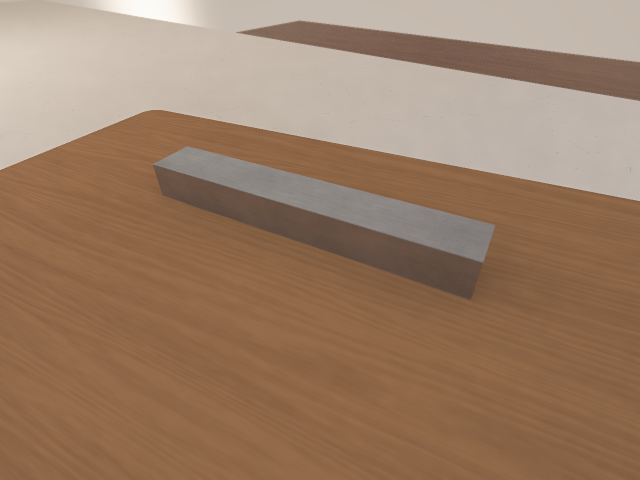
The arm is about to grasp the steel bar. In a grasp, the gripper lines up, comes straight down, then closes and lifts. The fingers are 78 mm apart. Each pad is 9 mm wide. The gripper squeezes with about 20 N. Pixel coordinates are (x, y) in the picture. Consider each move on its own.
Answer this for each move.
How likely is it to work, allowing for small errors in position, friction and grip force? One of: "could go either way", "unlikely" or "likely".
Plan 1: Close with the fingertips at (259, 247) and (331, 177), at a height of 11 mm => likely
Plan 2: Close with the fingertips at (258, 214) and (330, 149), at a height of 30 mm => unlikely
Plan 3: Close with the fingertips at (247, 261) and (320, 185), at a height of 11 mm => likely
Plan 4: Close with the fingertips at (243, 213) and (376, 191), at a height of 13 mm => unlikely
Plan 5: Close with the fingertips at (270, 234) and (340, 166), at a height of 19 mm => likely
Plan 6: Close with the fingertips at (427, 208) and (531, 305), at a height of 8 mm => unlikely
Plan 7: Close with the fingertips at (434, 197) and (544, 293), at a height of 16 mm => unlikely
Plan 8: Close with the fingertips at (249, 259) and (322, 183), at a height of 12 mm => likely
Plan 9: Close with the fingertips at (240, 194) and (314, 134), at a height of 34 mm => unlikely
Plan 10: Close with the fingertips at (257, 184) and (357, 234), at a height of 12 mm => unlikely
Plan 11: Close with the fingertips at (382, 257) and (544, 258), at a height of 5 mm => unlikely
